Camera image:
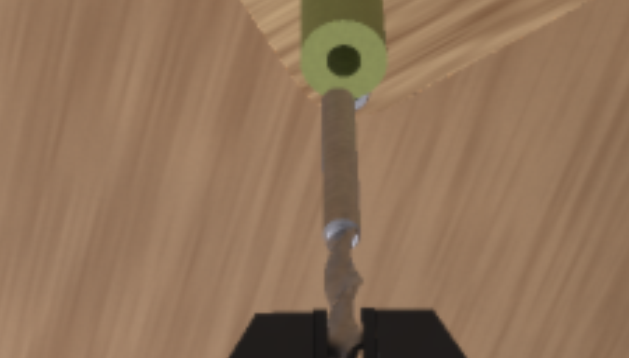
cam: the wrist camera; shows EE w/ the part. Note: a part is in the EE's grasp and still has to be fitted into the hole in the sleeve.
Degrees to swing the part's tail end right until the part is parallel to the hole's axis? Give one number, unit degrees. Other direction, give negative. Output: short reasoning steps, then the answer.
Leading end at (338, 101)
30 mm back along its center line: (342, 248)
If it were straight, that would be at (342, 248)
The difference has a component of 0.0 px right
At about 10.41 px/mm, that's 0.0 / 10.41 = 0.0 mm
Its tail end leans asin(0.0 / 30) = 0° that way
Final answer: 0
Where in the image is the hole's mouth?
(343, 61)
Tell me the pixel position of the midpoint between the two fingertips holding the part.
(344, 327)
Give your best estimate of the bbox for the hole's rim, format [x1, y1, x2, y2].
[326, 45, 361, 76]
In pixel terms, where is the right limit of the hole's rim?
(361, 60)
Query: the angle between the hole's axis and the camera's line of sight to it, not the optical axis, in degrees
26°
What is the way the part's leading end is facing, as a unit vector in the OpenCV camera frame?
[-0.03, -0.62, 0.78]
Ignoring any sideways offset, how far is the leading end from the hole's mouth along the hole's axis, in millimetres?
9.7 mm
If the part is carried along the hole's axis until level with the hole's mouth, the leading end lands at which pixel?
(336, 61)
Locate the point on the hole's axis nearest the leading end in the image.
(345, 100)
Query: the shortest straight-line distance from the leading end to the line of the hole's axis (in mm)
0.8 mm
